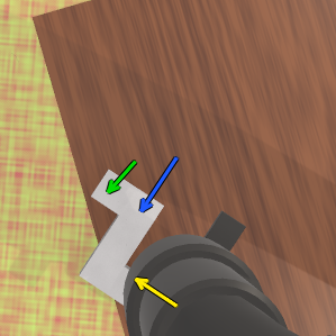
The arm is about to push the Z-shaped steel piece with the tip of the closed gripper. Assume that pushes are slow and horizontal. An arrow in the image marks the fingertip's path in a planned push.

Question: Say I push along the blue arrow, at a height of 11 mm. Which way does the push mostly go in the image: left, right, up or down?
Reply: down

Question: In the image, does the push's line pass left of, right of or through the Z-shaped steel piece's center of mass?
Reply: Through it

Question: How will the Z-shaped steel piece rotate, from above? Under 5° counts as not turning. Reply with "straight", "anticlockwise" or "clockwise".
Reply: straight
